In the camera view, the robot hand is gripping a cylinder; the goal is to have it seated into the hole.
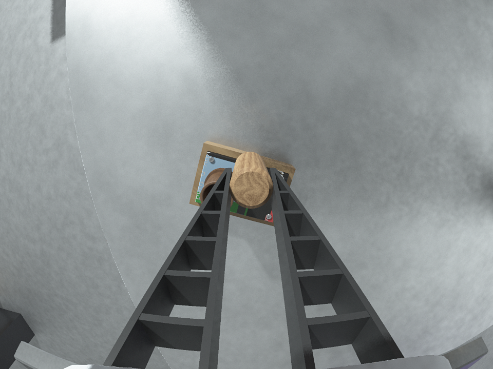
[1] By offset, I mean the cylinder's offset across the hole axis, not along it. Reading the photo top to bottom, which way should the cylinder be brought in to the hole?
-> Toward the bottom

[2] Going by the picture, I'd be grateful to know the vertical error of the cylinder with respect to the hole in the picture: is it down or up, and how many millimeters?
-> Up, 24.1 mm

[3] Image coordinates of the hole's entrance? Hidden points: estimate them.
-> (216, 197)

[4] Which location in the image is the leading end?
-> (249, 165)

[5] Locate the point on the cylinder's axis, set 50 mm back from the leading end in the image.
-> (250, 183)

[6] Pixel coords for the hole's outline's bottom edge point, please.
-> (217, 211)

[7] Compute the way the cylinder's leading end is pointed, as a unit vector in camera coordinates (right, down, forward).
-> [0.00, -0.24, 0.97]

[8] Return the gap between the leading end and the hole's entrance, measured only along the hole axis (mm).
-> 2.4 mm

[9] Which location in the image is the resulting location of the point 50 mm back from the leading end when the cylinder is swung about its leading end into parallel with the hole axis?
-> (250, 184)

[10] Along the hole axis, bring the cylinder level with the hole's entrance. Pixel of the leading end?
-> (249, 165)
